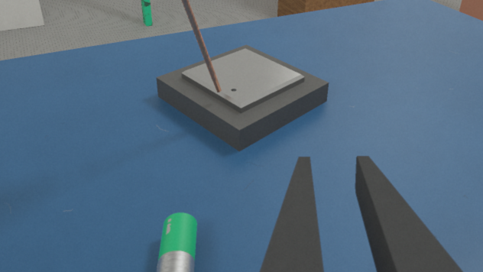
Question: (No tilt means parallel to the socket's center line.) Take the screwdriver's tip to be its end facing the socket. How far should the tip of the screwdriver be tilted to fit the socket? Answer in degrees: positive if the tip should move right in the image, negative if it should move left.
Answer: -13°
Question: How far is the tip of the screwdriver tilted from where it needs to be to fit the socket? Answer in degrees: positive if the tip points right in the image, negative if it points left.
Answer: +13°
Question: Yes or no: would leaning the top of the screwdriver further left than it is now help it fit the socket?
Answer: no
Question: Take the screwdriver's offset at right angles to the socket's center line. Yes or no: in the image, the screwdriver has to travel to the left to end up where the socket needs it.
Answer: No
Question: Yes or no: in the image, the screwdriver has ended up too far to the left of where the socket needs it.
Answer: Yes
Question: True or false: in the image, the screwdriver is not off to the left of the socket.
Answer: False
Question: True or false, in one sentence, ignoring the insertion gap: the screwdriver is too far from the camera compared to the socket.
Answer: False, it is not too far from the camera.
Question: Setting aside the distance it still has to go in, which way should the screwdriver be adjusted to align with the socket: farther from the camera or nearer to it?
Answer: Farther
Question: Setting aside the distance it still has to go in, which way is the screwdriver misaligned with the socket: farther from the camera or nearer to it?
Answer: Nearer
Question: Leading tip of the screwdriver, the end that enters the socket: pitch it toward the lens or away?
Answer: Toward the lens
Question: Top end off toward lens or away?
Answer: toward
